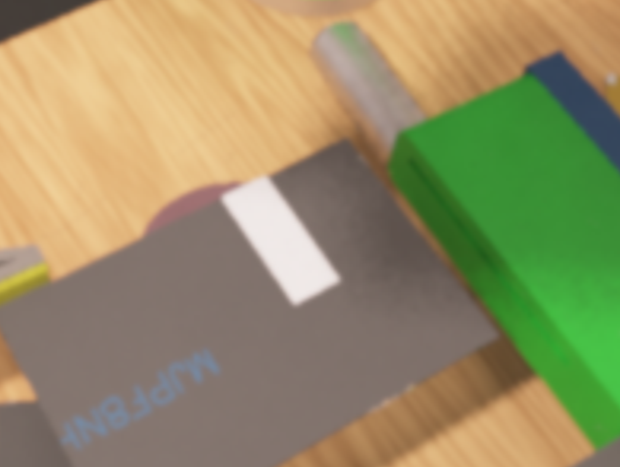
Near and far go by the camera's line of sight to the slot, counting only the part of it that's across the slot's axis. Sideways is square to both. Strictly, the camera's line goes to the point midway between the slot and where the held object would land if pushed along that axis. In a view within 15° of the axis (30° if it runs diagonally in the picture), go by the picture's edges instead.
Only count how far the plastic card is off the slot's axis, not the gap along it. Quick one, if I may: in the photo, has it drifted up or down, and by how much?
Up, 10.5 mm
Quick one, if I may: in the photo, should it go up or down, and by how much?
Down, 10.5 mm
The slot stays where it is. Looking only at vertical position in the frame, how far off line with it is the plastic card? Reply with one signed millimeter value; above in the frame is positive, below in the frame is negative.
+10.5 mm
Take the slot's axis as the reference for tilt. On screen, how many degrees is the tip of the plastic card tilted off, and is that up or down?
2°, up
